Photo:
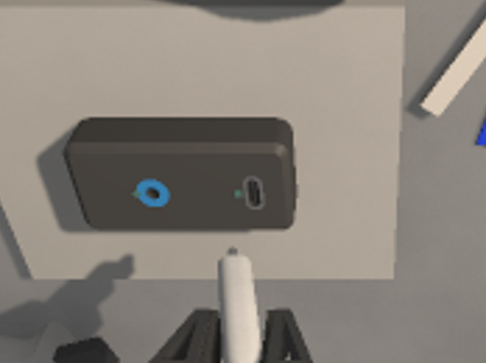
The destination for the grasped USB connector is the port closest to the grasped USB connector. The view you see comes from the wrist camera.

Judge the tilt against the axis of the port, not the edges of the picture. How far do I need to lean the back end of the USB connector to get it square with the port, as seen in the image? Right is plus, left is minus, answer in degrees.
-10°
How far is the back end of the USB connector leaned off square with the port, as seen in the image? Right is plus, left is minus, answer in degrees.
10°
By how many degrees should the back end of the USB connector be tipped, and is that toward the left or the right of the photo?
10°, toward the left.
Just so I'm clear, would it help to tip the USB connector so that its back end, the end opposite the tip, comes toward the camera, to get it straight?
No
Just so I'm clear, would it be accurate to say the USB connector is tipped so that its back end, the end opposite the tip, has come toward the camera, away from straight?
Yes
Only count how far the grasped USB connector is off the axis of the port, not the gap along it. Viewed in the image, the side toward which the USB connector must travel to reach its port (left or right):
Right
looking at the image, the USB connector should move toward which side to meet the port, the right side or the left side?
the right side
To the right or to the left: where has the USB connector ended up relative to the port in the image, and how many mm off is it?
To the left, 2 mm
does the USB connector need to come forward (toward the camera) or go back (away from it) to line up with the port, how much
forward, 5 mm
